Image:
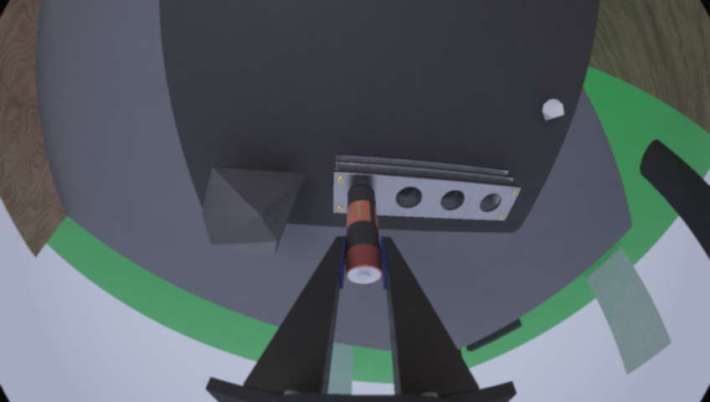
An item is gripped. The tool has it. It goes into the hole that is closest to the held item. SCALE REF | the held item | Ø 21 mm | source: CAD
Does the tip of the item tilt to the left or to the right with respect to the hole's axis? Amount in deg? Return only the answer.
Left, 1.0°
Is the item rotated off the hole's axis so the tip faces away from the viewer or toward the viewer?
Toward
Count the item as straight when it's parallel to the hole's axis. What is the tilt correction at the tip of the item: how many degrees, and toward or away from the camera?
3.3° away from the camera
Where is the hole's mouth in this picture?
(361, 195)
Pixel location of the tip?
(361, 195)
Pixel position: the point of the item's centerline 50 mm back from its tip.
(363, 248)
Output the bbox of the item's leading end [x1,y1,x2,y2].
[347, 184, 375, 205]
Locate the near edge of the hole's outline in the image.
(361, 183)
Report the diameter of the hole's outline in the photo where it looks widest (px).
28 px
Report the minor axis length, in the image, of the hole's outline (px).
22 px
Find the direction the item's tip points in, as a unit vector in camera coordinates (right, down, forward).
[-0.01, -0.67, 0.75]
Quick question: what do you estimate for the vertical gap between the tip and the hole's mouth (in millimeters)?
2.6 mm
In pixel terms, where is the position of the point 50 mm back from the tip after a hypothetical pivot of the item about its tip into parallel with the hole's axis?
(361, 245)
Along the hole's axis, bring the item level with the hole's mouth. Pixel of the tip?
(361, 193)
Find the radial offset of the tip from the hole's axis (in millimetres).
1.4 mm
